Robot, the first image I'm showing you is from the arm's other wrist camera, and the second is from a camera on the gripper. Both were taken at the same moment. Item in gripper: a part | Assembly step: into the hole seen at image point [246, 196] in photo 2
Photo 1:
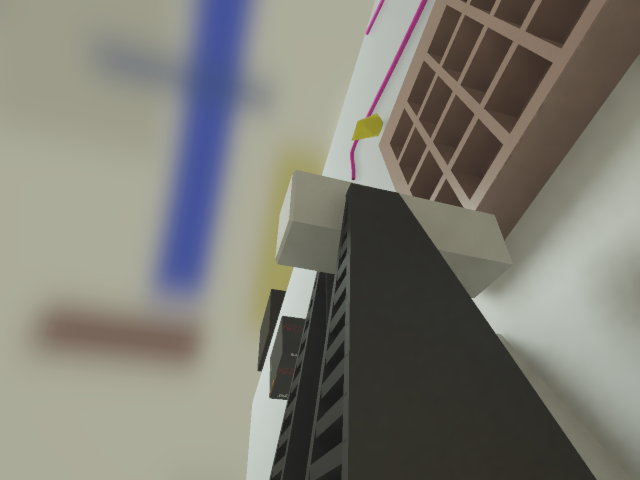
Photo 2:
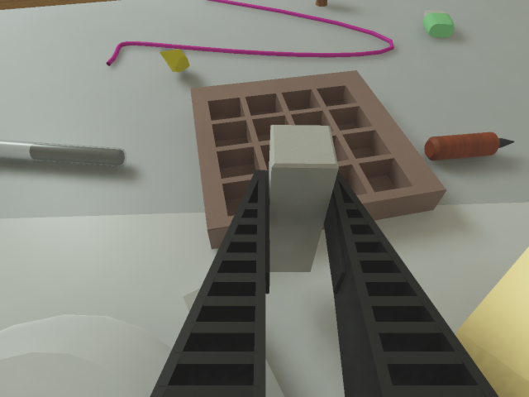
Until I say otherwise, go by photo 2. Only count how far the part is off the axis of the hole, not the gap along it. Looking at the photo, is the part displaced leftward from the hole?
No
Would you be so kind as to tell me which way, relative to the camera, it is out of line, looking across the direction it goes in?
Toward the camera
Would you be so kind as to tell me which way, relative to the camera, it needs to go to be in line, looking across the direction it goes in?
Away from the camera
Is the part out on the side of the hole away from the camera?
No
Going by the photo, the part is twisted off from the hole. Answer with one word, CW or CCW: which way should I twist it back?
CCW
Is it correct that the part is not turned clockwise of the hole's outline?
No
